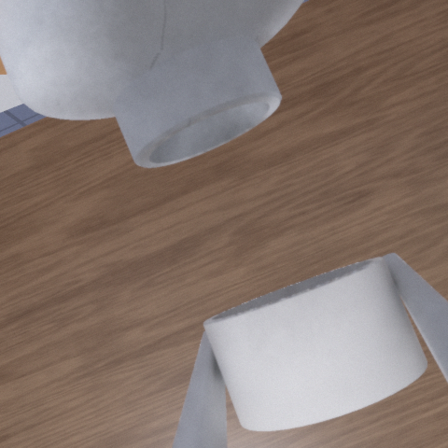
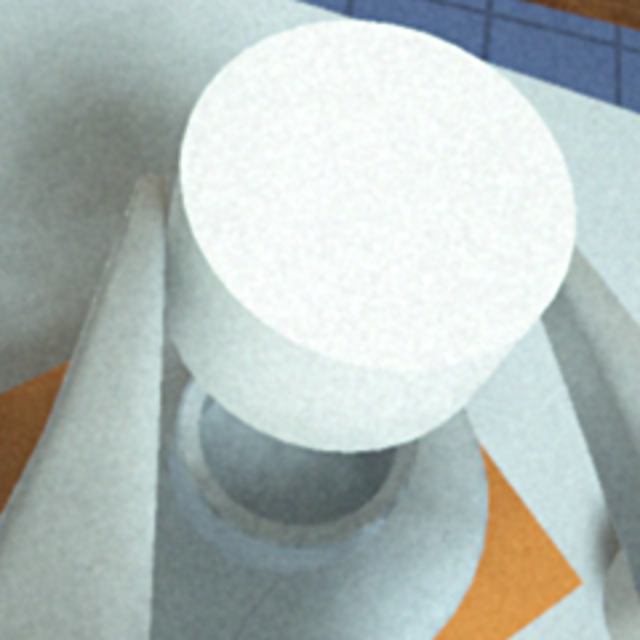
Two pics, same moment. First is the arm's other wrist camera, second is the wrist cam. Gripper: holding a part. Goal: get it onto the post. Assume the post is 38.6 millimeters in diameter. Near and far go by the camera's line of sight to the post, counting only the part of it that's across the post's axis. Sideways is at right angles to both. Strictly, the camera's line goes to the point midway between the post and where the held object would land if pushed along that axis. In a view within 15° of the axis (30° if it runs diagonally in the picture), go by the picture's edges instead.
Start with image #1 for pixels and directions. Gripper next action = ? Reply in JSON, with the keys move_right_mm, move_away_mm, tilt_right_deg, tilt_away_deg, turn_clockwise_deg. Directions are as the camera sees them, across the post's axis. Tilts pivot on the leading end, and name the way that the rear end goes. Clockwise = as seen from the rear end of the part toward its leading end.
{"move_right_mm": -2.8, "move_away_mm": -2.5, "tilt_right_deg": 2, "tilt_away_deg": 1, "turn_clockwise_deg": 0}
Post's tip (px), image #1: (209, 134)
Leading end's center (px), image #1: (290, 289)
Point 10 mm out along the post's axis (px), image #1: (225, 172)
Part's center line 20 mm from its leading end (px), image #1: (322, 370)
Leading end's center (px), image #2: (335, 285)
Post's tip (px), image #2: (299, 430)
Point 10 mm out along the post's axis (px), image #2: (310, 405)
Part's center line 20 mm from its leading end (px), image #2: (374, 203)
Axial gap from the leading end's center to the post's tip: 42.0 mm
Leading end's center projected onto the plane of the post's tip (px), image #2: (284, 413)
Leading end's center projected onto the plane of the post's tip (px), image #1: (220, 131)
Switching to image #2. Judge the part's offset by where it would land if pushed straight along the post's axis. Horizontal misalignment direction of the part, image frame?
left
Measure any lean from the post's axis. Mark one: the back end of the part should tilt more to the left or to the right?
left
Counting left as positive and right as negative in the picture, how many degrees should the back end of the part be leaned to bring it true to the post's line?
2.5°
